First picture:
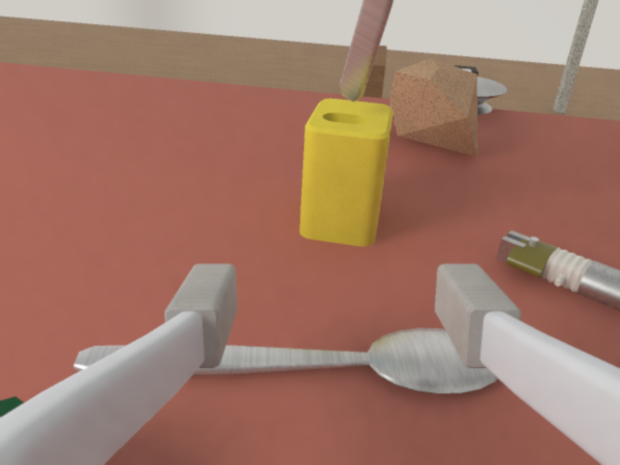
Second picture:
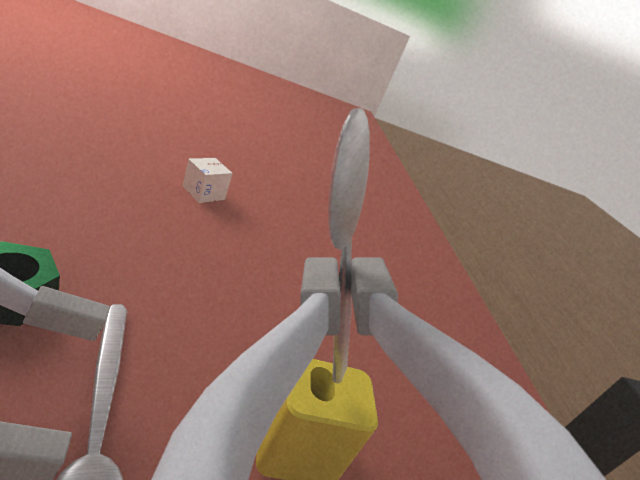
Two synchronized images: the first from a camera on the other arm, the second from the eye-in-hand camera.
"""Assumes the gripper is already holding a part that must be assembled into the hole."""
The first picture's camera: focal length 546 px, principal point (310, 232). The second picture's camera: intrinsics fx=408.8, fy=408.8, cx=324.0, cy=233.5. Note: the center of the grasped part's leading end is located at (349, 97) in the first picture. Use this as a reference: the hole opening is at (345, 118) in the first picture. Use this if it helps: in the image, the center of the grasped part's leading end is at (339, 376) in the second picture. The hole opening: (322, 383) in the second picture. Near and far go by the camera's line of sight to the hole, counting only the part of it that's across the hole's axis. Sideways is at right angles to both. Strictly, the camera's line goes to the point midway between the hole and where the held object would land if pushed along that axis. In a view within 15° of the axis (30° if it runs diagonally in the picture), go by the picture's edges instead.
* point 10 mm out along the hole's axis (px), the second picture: (330, 369)

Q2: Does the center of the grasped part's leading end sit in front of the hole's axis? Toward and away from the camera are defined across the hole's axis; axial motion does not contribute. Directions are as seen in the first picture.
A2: no
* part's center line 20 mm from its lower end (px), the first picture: (361, 55)

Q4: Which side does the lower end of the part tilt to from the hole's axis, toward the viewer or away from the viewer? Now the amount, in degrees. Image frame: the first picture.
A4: away, 22 degrees

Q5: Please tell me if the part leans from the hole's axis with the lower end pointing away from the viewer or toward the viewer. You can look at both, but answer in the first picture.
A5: away
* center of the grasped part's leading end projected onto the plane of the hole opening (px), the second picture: (334, 386)

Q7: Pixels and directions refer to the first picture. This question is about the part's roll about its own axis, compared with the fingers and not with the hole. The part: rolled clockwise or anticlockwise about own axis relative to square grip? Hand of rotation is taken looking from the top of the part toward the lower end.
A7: clockwise

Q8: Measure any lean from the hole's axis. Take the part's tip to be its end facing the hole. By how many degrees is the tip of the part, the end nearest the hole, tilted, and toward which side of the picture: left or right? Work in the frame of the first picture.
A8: 9° to the left

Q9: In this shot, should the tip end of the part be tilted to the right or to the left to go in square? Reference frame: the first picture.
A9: It should be tilted to the right.

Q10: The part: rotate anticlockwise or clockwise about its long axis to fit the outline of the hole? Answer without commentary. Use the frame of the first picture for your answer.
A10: anticlockwise

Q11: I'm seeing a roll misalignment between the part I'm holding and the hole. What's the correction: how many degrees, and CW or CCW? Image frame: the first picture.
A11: 22° CCW
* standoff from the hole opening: 6.9 mm
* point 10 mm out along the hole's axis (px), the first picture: (347, 93)

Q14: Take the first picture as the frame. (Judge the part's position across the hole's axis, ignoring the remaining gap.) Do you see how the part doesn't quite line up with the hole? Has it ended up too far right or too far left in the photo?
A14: It's ended up too far right.

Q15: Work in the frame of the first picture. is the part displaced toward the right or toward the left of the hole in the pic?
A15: toward the right
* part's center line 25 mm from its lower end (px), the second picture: (341, 346)
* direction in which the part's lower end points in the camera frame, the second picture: [0.00, 0.73, 0.69]
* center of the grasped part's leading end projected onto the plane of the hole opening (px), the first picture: (347, 114)
